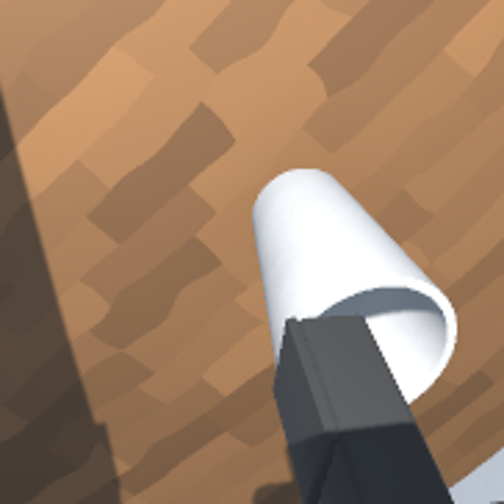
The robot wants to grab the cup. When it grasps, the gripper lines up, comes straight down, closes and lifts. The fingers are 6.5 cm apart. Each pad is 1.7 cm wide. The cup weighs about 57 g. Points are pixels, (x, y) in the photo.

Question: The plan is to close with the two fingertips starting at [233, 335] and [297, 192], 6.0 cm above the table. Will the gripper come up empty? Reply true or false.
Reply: true
